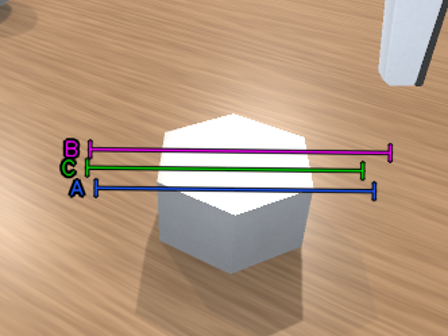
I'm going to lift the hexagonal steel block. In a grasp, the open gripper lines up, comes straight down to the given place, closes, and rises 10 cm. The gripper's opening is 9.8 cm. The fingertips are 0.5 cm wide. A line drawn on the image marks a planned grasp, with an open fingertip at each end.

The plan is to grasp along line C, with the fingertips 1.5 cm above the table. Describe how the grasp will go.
It's held firmly, and lifts cleanly.
